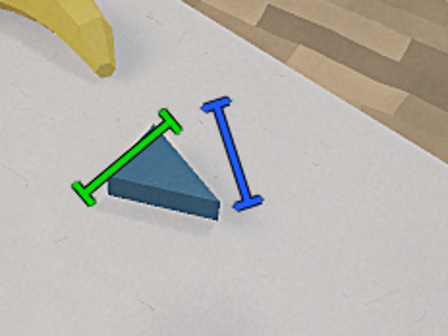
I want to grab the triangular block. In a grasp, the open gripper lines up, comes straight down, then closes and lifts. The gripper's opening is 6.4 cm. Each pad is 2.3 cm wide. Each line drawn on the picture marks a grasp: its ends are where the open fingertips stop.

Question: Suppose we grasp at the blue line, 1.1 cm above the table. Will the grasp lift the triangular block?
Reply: No.
